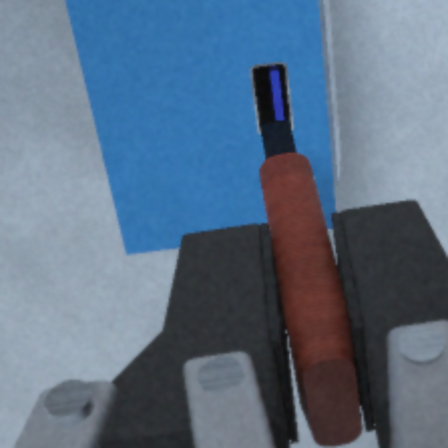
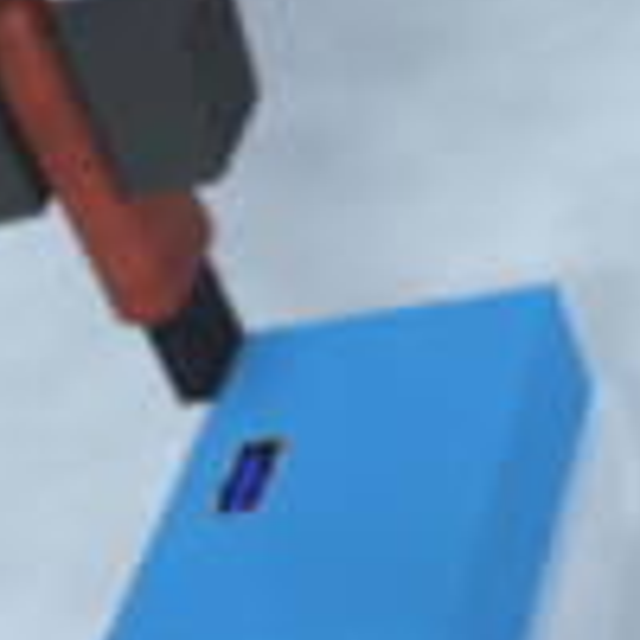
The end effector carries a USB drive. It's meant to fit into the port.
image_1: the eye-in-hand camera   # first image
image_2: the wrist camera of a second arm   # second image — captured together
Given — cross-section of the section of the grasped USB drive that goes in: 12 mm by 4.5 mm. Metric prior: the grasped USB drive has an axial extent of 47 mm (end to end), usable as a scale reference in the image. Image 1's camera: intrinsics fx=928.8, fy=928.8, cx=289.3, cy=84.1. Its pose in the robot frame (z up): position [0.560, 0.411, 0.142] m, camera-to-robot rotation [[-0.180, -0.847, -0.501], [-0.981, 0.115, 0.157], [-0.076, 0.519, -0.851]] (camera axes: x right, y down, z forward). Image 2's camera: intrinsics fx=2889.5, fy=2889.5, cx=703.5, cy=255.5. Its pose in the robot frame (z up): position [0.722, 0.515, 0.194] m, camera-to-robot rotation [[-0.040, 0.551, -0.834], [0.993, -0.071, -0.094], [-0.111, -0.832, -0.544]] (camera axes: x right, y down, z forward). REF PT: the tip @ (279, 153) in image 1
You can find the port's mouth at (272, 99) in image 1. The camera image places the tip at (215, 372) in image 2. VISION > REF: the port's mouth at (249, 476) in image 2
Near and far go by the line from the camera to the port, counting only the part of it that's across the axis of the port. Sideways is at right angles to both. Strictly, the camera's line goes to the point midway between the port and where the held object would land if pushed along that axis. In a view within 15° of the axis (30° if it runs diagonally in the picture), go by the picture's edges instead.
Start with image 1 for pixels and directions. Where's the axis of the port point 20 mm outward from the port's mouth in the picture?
(281, 171)

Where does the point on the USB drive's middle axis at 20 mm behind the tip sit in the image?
(298, 240)

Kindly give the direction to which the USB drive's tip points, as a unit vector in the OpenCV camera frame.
[-0.14, -0.52, 0.84]

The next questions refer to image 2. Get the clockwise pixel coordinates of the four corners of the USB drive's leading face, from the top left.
(210, 344), (248, 336), (220, 400), (180, 409)

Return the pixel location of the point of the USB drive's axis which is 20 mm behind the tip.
(137, 212)

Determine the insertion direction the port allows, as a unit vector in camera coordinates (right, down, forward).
[0.27, 0.82, 0.51]

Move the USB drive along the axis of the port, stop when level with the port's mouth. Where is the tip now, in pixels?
(255, 461)

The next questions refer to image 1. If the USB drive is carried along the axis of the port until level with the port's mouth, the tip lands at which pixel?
(273, 112)

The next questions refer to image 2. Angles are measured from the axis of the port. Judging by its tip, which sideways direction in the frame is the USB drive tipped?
Right

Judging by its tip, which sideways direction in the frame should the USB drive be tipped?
Left

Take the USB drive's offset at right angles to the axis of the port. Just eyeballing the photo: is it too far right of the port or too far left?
It's too far right.

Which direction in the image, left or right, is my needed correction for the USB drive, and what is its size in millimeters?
Left, 1.2 mm

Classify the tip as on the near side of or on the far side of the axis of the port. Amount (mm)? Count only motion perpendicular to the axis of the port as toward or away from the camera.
2.3 mm to the far side

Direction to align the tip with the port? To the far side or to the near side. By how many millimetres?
2.3 mm to the near side

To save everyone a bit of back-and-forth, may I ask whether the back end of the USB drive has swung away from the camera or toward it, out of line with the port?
Away

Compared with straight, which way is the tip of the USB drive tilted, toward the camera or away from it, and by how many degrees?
Toward the camera, 2.8°
